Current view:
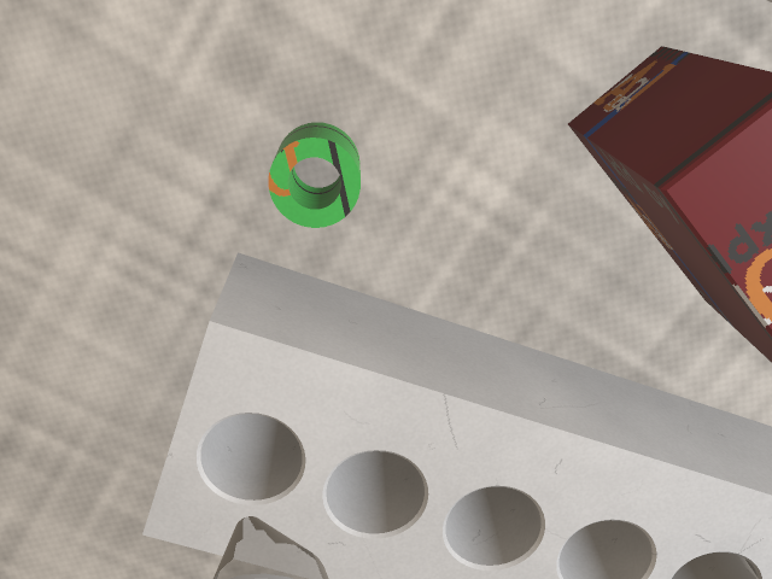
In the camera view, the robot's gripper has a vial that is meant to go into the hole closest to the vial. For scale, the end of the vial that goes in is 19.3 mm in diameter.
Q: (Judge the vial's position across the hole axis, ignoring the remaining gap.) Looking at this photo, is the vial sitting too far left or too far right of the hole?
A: It's sitting too far right.
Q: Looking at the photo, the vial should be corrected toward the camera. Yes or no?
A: No
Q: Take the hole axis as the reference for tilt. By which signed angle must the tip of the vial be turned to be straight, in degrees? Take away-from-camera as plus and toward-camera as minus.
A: -4.0°
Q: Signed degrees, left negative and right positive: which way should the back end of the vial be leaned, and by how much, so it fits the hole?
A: -16.2°
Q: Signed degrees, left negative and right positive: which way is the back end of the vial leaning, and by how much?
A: +16.2°
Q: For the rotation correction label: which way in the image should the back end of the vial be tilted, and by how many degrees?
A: Left, 16.2°
